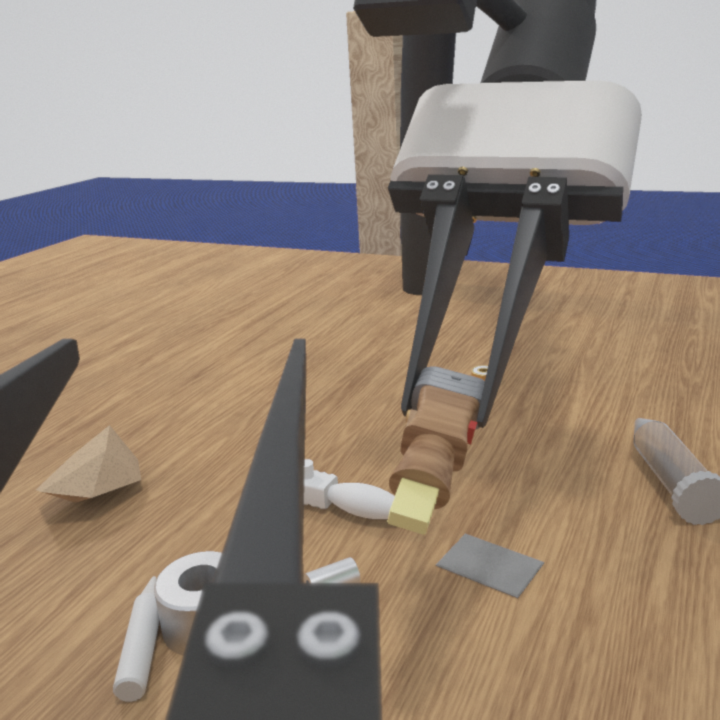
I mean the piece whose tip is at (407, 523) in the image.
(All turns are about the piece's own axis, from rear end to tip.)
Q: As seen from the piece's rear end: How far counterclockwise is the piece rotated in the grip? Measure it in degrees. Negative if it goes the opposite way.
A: 13.0
